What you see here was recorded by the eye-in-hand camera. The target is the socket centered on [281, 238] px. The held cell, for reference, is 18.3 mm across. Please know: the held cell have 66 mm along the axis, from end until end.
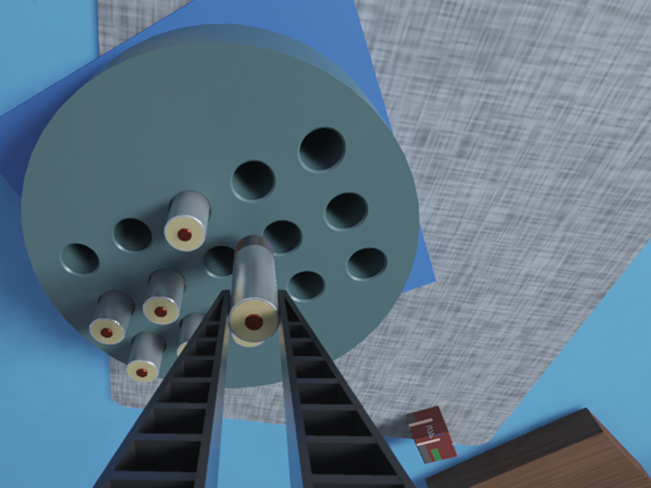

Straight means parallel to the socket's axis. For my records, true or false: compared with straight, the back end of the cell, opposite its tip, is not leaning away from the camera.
True
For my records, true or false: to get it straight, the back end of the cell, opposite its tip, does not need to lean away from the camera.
False
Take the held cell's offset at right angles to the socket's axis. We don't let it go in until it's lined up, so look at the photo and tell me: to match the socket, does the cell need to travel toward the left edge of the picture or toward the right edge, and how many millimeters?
Toward the right edge, 14 mm
